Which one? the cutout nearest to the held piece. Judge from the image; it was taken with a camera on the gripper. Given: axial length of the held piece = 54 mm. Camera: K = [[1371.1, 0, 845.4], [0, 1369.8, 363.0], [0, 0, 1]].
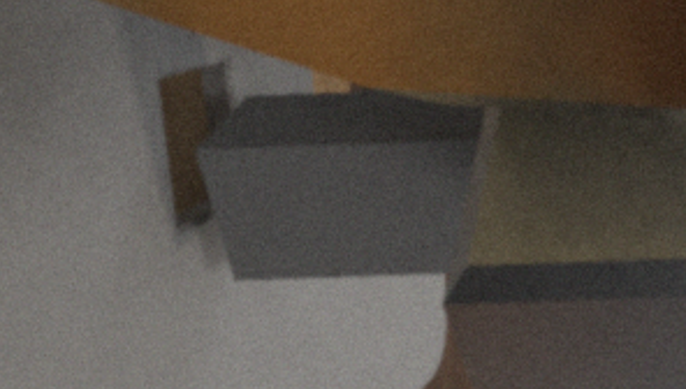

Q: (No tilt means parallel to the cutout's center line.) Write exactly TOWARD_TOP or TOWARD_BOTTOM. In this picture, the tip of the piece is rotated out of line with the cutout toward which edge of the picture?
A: TOWARD_BOTTOM
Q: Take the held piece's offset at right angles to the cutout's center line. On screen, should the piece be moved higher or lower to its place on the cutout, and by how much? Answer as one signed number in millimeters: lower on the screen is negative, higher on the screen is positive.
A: +3.0 mm
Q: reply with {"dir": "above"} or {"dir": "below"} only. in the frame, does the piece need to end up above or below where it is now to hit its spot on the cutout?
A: {"dir": "above"}
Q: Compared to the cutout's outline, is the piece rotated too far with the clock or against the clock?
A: against
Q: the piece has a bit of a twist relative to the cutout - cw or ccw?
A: ccw
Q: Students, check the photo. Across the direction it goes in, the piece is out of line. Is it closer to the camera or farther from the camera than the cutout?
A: Closer
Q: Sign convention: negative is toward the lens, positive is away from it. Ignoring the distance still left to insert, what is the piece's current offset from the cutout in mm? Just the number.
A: -1.0
